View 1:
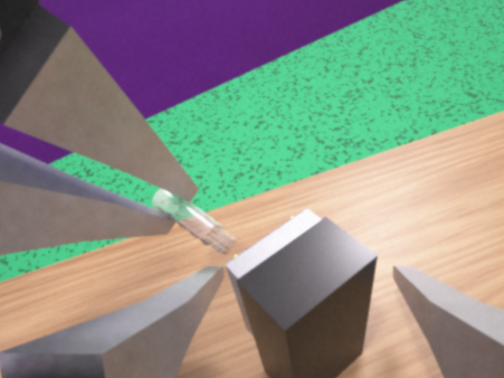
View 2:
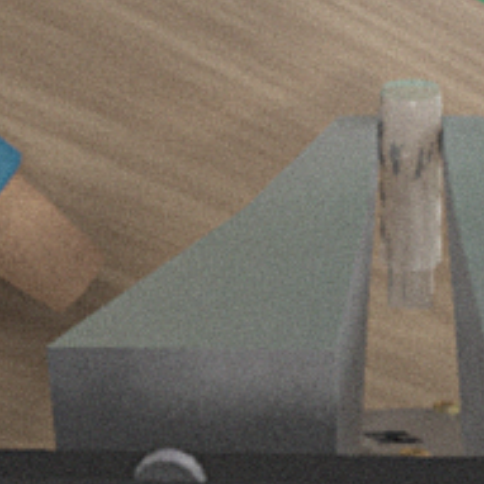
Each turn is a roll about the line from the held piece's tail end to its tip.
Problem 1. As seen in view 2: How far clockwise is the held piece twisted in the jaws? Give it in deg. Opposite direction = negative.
3
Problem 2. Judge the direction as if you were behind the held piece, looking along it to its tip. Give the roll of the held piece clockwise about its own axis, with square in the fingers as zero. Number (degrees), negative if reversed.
3
